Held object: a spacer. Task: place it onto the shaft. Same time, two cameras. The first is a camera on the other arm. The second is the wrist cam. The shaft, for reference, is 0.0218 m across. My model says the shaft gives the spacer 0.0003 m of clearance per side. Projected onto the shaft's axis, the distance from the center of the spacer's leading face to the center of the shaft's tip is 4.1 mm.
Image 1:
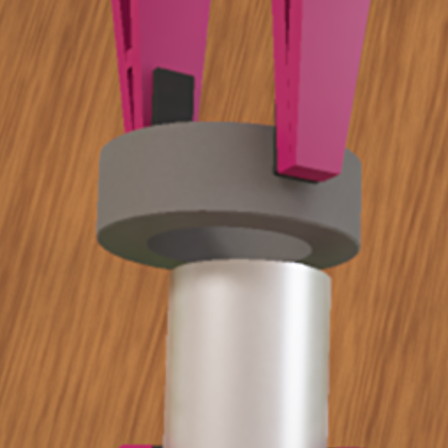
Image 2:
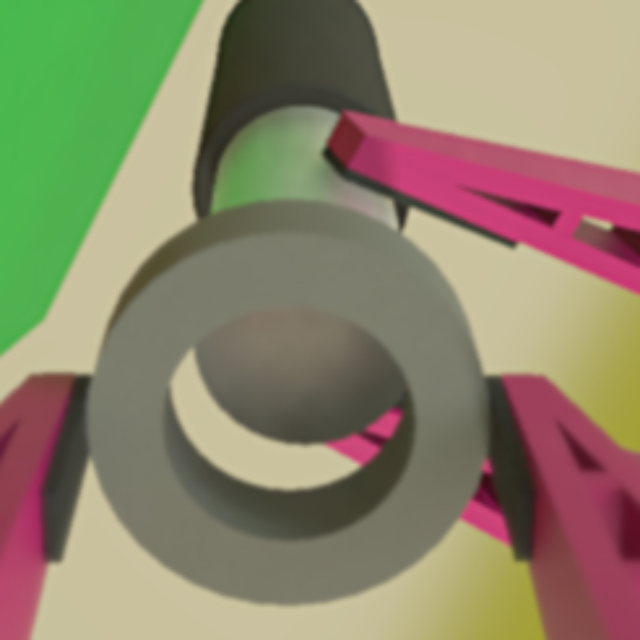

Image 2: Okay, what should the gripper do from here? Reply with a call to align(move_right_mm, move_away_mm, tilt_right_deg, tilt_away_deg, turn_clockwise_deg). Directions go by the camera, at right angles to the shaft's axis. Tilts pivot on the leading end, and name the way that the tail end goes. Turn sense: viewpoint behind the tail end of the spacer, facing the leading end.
align(1.7, -2.4, 0, 0, 0)
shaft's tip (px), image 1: (250, 278)
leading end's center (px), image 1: (229, 248)
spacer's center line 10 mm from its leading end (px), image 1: (231, 176)
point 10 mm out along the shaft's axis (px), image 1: (252, 205)
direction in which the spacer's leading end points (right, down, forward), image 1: [-0.02, 0.99, -0.11]
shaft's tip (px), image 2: (306, 341)
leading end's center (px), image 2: (289, 380)
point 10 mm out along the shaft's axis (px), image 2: (307, 378)
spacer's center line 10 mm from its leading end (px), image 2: (289, 420)
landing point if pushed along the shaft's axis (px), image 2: (289, 365)
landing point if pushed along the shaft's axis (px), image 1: (228, 277)
